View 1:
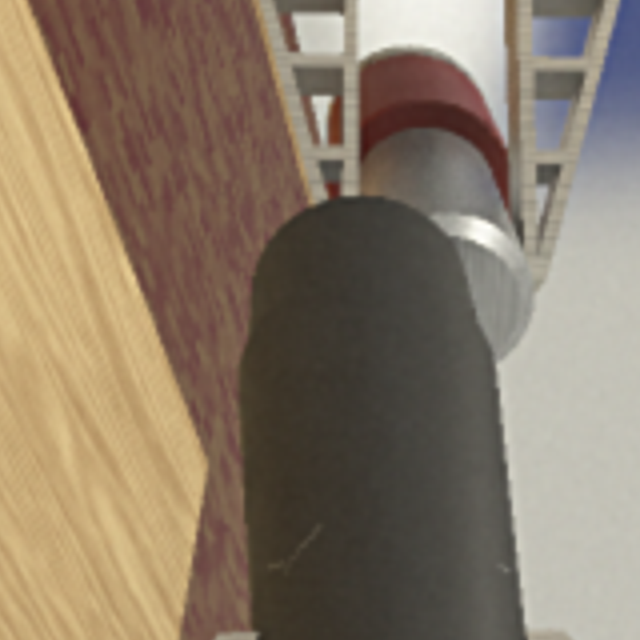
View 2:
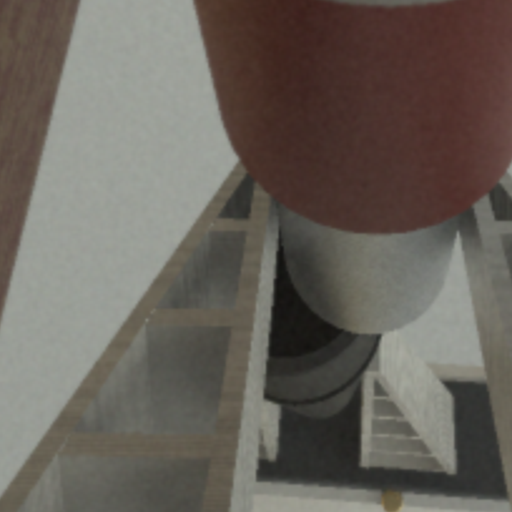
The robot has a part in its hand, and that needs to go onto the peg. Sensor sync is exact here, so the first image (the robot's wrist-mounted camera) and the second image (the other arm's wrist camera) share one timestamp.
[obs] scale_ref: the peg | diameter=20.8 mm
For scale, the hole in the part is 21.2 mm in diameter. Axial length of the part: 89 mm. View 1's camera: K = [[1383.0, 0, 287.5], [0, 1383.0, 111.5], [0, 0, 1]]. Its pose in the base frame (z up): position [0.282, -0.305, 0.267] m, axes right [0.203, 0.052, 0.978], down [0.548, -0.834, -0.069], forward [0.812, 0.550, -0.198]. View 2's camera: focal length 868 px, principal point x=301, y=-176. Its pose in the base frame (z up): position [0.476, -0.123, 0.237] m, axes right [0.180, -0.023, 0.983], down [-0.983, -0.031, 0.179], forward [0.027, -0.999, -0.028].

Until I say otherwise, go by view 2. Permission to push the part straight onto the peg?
No. Tilt the part's tail end 4° nearer to the camera, pivoting on its leading end. Move the part 10 mm to the right and 1 mm further from the camera. Then slide it straight on.
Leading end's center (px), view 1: x=359, y=294
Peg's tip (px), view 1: x=447, y=304
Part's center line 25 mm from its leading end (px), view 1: x=368, y=407
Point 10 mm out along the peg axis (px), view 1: x=455, y=339
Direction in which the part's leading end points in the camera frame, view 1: [0.01, -0.32, 0.95]
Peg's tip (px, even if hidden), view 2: x=366, y=246
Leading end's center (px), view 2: x=285, y=261
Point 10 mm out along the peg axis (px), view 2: x=365, y=272
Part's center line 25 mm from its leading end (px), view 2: x=298, y=304
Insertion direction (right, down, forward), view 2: [-0.04, -0.70, -0.71]
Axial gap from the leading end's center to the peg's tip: 1 mm
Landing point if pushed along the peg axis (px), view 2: x=285, y=258
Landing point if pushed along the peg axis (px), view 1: x=359, y=290
